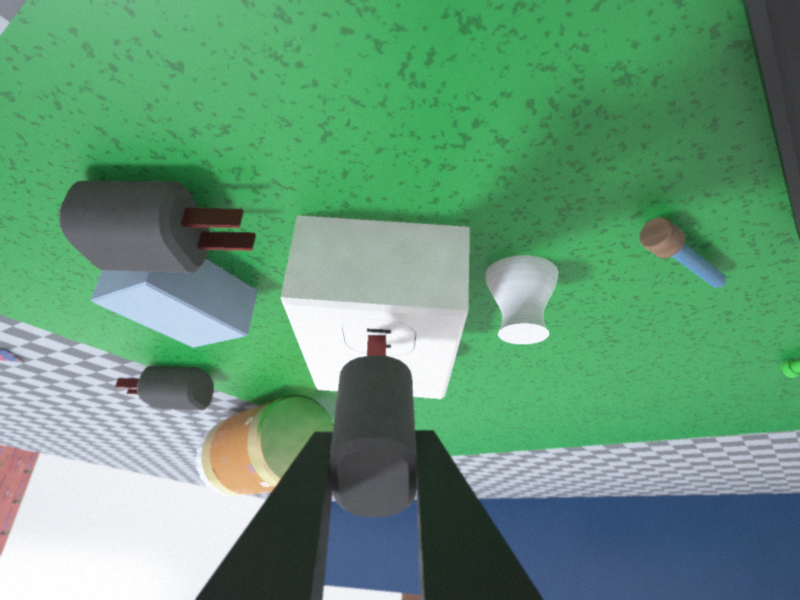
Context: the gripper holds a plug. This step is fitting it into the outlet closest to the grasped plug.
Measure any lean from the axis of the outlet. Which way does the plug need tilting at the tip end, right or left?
Right
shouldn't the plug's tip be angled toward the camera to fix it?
yes
